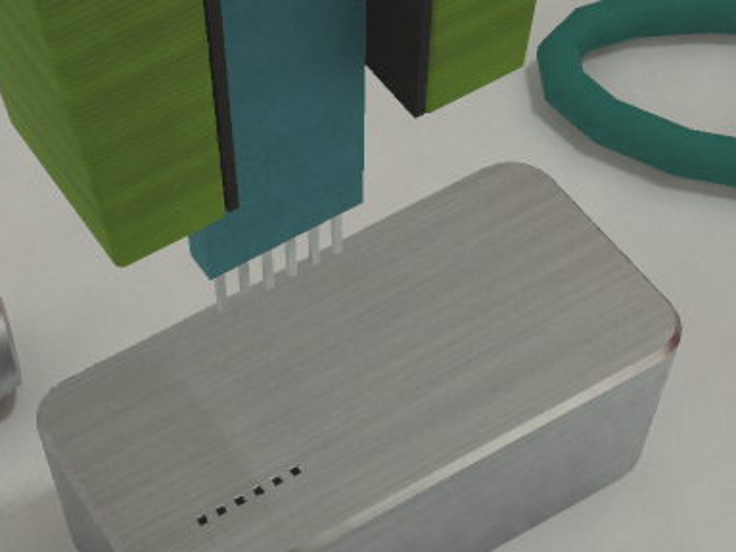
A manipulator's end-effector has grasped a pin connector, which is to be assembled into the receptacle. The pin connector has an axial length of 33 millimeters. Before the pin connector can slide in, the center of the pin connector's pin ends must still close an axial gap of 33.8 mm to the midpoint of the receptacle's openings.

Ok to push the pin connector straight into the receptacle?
No. Move the pin connector 5 mm to the left and 1 mm toward the viewer. Then slide it straight in.
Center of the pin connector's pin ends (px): (280, 279)
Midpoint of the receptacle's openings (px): (249, 494)
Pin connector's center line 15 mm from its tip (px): (272, 156)
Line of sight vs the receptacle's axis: 34°
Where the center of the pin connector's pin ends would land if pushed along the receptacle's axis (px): (289, 482)
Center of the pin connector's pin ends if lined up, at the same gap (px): (230, 294)
